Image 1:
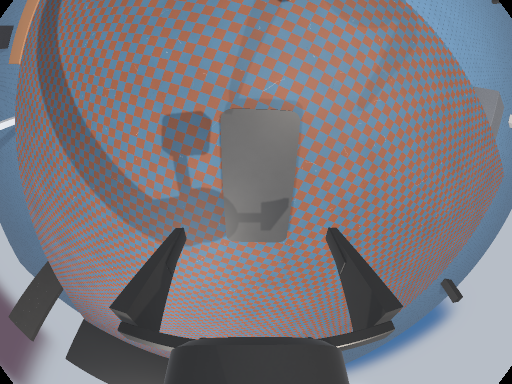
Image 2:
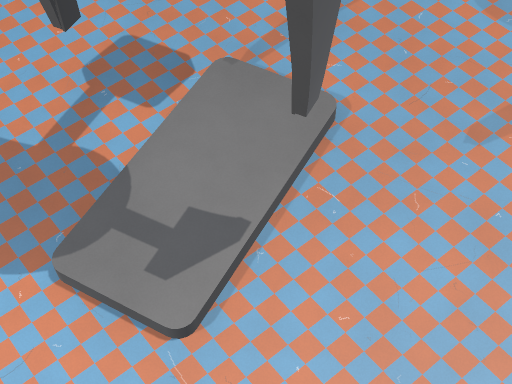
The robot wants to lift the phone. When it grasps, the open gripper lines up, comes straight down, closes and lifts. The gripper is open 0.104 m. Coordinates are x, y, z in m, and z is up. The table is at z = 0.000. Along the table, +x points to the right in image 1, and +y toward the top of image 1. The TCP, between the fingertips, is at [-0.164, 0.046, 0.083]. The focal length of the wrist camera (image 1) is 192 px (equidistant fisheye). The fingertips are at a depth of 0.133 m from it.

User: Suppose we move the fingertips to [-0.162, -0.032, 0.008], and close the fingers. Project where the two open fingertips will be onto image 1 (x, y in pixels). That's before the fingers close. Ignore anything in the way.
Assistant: [217, 243] and [298, 243]

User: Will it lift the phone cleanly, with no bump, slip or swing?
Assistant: No.

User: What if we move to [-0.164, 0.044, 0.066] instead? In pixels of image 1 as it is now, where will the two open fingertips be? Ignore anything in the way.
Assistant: [192, 221] and [319, 221]

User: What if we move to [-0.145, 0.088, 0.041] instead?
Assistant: [215, 159] and [339, 160]

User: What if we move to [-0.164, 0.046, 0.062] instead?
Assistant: [193, 217] and [318, 216]

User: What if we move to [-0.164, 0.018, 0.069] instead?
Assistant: [196, 247] and [315, 247]
